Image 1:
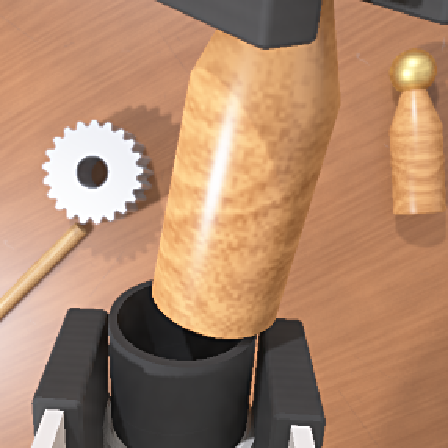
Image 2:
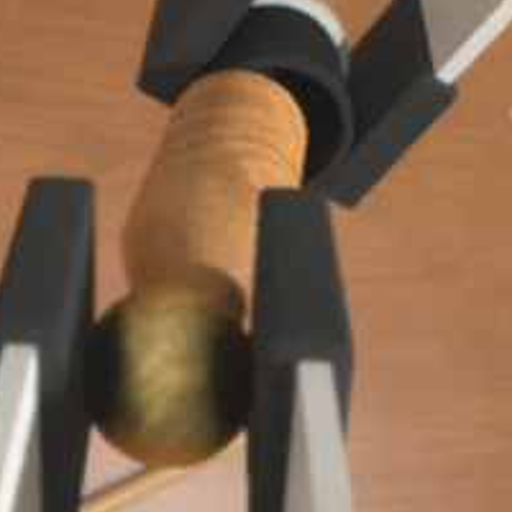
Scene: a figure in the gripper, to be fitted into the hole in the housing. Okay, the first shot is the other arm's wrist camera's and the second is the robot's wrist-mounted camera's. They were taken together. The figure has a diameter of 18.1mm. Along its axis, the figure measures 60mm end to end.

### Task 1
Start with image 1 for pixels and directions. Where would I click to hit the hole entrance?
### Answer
(182, 317)
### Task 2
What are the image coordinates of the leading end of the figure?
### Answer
(213, 301)
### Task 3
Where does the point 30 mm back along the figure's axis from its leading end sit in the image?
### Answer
(262, 99)
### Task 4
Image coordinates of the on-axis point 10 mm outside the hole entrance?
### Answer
(184, 258)
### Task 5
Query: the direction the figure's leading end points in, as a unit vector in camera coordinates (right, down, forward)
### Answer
[-0.14, 0.85, 0.51]
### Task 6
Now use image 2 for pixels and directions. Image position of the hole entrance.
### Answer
(273, 130)
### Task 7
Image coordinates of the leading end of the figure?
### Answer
(237, 132)
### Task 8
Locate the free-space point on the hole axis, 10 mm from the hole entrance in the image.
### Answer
(276, 167)
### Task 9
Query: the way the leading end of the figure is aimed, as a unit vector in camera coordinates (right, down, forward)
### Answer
[0.23, -0.40, 0.89]
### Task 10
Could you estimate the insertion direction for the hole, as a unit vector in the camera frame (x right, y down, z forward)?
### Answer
[0.09, -0.45, 0.89]
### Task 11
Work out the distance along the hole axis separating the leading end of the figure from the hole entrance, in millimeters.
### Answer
1.6 mm
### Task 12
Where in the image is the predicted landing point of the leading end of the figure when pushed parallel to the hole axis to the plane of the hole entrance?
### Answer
(237, 127)
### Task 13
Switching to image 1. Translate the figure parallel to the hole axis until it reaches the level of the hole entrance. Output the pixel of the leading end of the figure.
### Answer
(213, 310)
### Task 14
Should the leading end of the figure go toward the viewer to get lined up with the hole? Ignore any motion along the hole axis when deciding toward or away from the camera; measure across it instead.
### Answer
yes
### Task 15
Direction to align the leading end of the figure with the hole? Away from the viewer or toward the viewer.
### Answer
toward
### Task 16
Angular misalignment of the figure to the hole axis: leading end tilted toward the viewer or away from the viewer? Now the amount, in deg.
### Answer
toward, 2°
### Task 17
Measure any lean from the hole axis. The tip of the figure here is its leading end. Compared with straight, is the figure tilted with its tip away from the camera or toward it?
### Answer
It's tilted with its tip toward the camera.
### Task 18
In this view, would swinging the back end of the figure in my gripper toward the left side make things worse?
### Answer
No
